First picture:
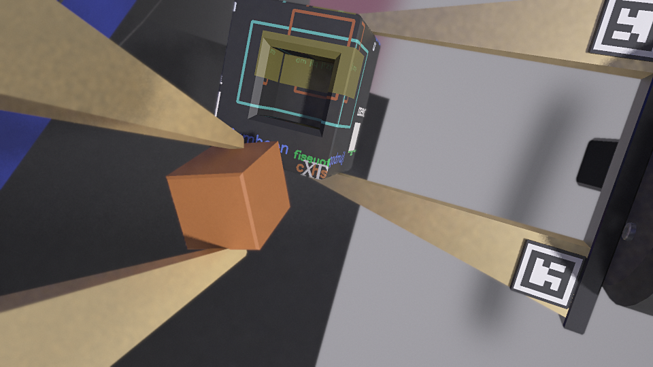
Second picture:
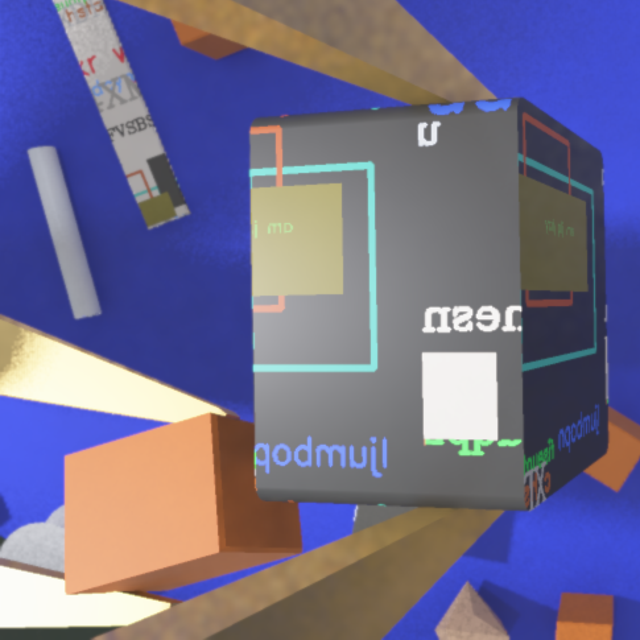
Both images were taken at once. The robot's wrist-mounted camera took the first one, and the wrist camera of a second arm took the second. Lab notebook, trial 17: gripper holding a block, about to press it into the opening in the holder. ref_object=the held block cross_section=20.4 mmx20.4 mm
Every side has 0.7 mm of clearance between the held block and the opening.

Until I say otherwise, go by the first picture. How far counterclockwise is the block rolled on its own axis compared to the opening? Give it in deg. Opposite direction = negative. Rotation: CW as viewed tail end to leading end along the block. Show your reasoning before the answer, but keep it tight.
Across its leading end, its midline runs from [246, 144] to [258, 204]
Matched to the opening, that would run from [255, 145] to [250, 203]
So it's rolled about 17° counterclockwise
Final answer: +17
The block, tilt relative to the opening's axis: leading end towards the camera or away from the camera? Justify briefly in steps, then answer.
Leading end at [252, 175]
20 mm back along its center line: [222, 204]
If it were straight, that would be at [218, 182]
The difference has a component of 2.9 px towards the camera
At about 3.53 px/mm, that's 2.9 / 3.53 = 0.8 mm
Its tail end leans asin(0.8 / 20) = 2° that way, so its leading end points away from the camera
Final answer: away
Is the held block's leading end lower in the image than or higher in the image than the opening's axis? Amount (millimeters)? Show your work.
Leading end at [252, 175], opening at [292, 87]
Gap along the axis ≈ 12.6 mm
Pushed straight in, it lands at [269, 172]
Its miss has a component of 85.8 px down in the image
Scale that way ≈ 3.16 px/mm
Offset = 85.8 / 3.16 = 27.2 mm
Final answer: 27.2 mm lower
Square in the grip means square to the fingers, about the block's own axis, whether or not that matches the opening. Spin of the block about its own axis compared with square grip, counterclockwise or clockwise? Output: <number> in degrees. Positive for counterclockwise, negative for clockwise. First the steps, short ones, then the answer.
Across its leading end, its midline runs from [246, 144] to [258, 204]
Square in the fingers, that would run from [246, 144] to [258, 204]
So it's rolled about 0°
Final answer: 0
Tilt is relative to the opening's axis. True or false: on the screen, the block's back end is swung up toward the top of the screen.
False
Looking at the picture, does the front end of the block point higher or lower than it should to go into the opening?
higher
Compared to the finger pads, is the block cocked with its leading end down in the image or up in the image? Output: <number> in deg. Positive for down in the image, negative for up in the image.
-23
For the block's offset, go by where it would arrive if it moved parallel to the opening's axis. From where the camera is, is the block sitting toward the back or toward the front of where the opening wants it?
back
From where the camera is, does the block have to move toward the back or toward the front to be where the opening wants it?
front
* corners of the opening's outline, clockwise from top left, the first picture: [267, 45], [333, 58], [317, 129], [254, 114]
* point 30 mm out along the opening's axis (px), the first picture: [250, 73]
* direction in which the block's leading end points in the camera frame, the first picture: [0.24, -0.40, 0.89]
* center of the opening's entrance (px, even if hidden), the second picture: [324, 303]
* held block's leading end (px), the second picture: [261, 484]
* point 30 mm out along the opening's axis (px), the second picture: [154, 306]
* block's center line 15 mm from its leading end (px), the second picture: [176, 509]
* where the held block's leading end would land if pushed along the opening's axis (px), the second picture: [334, 487]
